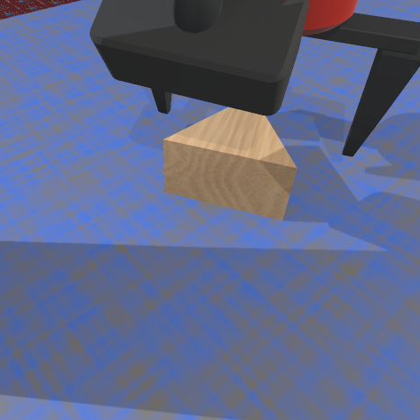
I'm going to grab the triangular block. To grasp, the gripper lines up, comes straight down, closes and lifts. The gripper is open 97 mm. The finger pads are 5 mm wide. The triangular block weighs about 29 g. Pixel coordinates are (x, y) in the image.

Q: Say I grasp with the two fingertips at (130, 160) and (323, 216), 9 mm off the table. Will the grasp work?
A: Yes
